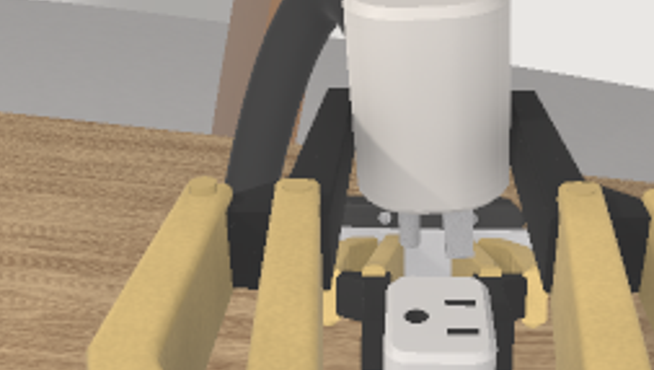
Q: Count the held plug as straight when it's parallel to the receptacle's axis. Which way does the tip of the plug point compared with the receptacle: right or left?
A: Right

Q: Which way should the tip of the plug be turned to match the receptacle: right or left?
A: Left

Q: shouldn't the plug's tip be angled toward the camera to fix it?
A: yes

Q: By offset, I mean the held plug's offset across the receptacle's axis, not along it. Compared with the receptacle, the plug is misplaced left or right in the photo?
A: Left
